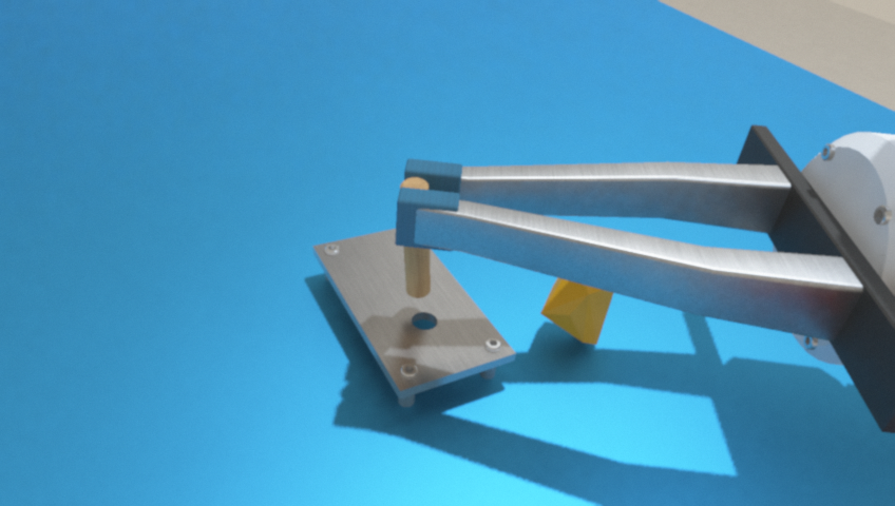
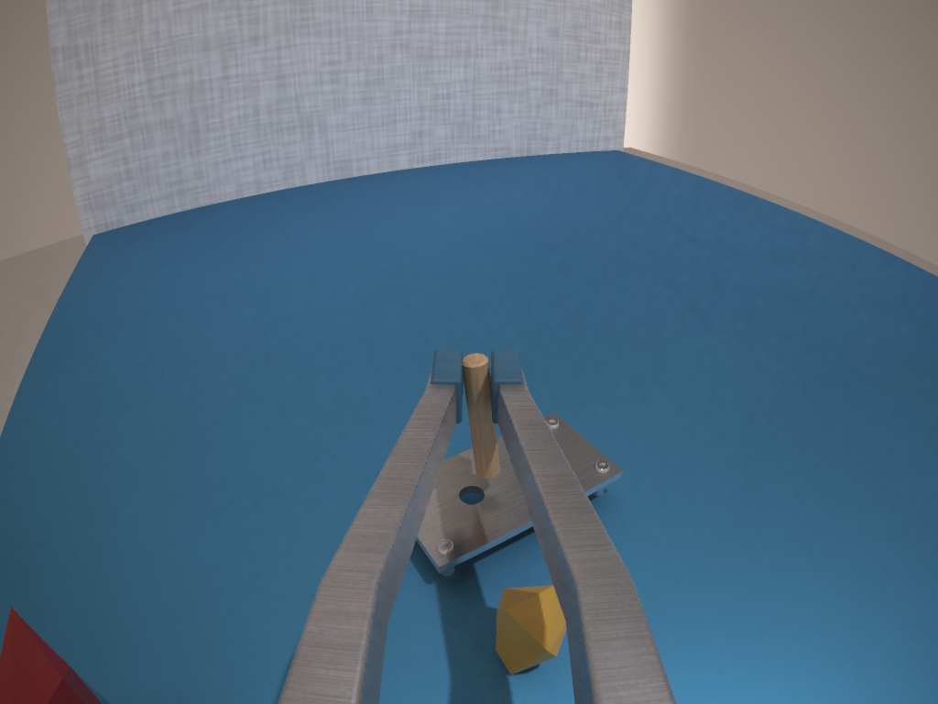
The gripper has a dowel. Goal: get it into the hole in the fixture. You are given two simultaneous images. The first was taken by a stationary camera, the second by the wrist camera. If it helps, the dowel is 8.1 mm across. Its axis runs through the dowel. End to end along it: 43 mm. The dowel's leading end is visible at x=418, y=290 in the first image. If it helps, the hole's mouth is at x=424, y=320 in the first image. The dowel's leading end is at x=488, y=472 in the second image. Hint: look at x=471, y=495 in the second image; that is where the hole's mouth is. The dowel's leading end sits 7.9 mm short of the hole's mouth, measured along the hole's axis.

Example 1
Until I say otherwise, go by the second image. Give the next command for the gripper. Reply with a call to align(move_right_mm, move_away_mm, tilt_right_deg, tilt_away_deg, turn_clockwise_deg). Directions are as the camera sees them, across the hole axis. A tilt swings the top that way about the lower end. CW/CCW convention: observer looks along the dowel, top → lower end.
align(-5.5, -3.3, 6, -5, 0)
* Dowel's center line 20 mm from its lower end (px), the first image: x=416, y=245
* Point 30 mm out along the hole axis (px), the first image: x=432, y=247
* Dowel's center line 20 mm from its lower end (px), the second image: x=482, y=423
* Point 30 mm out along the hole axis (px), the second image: x=471, y=428
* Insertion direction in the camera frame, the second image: [0.00, 0.85, 0.53]
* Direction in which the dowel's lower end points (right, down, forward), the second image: [0.10, 0.89, 0.44]
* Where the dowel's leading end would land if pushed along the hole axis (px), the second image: x=487, y=488
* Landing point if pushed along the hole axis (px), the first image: x=416, y=308
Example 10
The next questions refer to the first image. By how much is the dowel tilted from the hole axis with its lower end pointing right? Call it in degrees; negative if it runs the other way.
6
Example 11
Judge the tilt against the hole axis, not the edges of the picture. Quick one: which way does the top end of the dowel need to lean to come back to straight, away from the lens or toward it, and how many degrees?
Away from the lens, 6°
